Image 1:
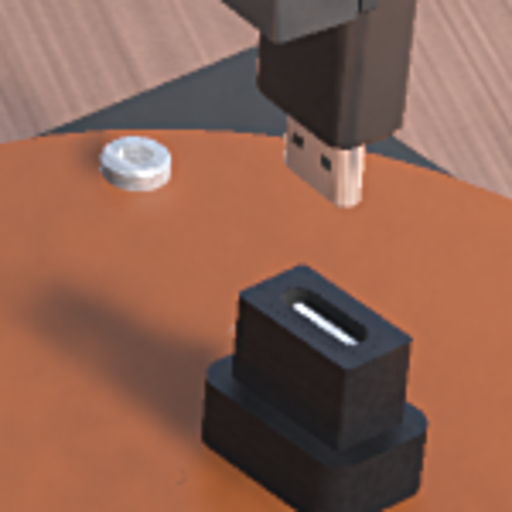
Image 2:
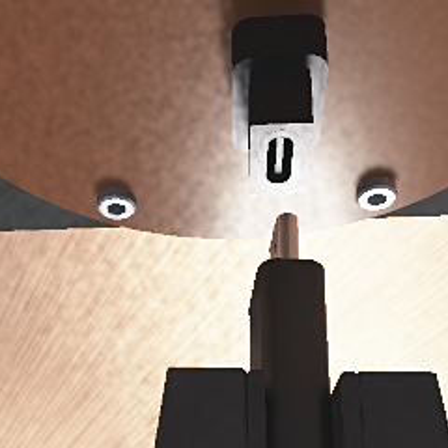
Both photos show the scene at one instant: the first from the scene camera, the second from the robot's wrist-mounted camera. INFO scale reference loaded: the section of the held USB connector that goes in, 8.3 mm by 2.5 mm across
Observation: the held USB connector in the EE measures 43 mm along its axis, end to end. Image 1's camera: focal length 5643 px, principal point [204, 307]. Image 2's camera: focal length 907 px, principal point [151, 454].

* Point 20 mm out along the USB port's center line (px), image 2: [284, 305]
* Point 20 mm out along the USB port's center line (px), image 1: [347, 103]
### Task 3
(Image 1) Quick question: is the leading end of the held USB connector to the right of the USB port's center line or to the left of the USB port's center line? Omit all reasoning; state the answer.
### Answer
Left
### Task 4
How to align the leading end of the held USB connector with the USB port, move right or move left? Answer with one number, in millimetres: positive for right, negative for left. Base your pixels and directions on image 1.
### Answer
1.4
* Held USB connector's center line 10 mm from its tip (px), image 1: [331, 75]
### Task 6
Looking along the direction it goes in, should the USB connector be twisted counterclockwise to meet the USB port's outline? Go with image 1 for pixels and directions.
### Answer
Yes.
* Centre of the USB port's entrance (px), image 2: [279, 160]
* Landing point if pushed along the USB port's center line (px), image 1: [308, 304]
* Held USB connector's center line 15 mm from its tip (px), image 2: [286, 349]
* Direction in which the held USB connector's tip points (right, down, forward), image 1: [-0.07, 0.82, 0.57]
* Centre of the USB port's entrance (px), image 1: [325, 315]
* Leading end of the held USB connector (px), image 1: [321, 182]
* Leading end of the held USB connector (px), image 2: [283, 232]
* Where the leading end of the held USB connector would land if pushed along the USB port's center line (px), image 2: [280, 150]
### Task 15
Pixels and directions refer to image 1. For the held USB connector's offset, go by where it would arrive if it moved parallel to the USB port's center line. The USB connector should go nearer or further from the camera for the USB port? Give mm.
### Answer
Nearer, 1.4 mm.
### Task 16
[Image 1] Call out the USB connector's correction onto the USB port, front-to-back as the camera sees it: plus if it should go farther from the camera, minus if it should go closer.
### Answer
-1.4 mm
